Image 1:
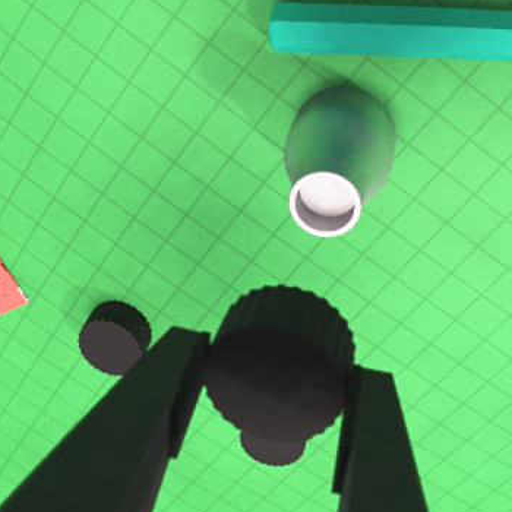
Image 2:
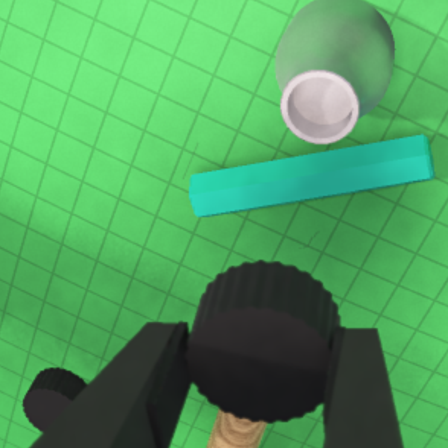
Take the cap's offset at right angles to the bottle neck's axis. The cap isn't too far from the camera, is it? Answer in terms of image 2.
Yes, it is.

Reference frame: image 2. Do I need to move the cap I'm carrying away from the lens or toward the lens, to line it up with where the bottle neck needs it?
I need to move it toward the lens.

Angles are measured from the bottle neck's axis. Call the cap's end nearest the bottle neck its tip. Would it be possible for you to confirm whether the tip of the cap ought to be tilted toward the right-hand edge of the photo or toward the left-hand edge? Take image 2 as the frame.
It ought to be tilted toward the right-hand edge.

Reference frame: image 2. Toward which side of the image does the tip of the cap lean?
Left
